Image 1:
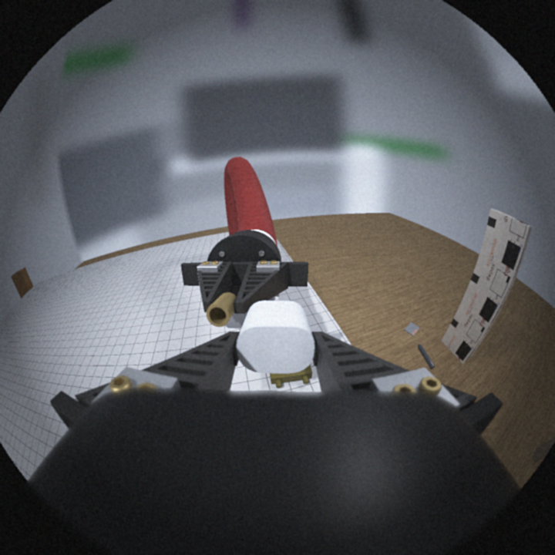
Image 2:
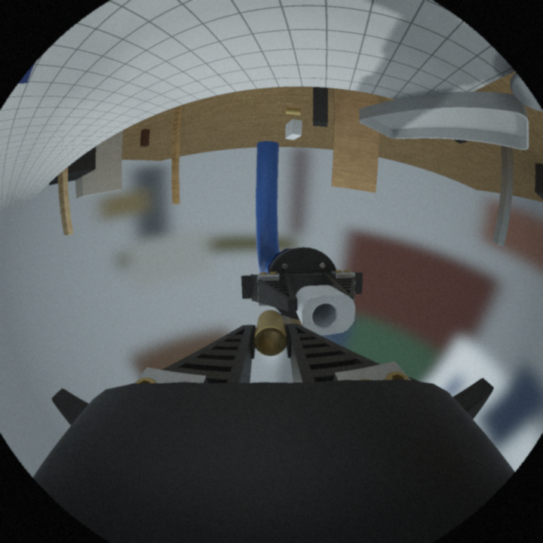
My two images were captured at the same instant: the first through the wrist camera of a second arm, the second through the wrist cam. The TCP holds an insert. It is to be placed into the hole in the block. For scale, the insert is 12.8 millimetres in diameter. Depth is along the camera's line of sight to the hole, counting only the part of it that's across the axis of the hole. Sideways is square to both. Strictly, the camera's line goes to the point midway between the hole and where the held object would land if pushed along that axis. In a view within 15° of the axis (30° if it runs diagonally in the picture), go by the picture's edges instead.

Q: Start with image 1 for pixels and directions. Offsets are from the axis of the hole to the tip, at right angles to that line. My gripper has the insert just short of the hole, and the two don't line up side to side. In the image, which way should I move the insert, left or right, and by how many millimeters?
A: Right, 26.1 mm
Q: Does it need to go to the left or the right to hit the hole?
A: right
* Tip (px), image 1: (217, 315)
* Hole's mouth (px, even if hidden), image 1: (271, 320)
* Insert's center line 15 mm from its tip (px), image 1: (224, 306)
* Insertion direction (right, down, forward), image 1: [-0.01, 0.21, -0.98]
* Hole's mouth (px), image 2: (324, 315)
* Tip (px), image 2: (270, 322)
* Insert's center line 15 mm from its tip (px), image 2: (270, 333)
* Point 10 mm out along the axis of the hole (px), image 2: (330, 322)
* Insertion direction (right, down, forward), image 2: [-0.01, -0.10, 0.99]
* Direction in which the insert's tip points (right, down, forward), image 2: [-0.01, -0.07, 1.00]
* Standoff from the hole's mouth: 0.4 mm
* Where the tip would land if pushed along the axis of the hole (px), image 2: (270, 321)
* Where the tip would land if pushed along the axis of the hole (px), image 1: (217, 316)
